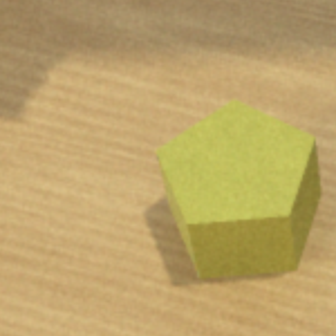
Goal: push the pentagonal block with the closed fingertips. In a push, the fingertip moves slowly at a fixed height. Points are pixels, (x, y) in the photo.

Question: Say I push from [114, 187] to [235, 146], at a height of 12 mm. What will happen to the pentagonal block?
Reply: It slides, and turns clockwise by about 45° (seen from above).
